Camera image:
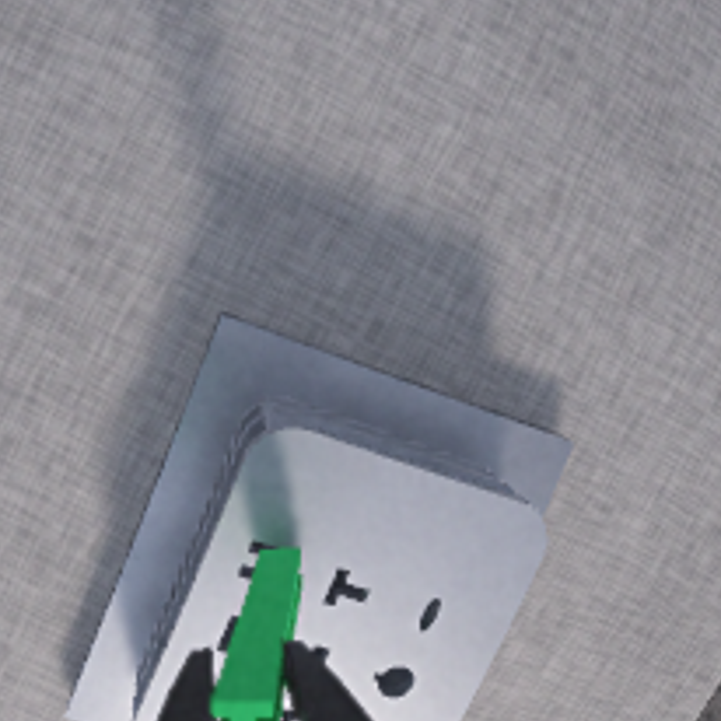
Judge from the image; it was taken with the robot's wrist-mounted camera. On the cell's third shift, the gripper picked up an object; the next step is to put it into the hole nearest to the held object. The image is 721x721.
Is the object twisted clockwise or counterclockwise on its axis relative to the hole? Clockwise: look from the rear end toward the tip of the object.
Counterclockwise
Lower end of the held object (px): (281, 567)
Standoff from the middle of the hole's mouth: 3 mm
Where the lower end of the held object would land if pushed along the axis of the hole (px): (280, 563)
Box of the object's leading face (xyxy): [261, 548, 302, 586]
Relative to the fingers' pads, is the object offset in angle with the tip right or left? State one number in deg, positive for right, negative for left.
+10
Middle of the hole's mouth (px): (264, 564)
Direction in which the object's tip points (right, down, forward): [0.17, 0.02, 0.99]
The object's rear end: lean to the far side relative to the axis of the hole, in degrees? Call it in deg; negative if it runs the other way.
-5
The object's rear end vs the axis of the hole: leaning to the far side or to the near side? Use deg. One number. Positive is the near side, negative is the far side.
+5
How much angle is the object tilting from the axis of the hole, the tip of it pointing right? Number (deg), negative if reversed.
+9
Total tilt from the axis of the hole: 10°
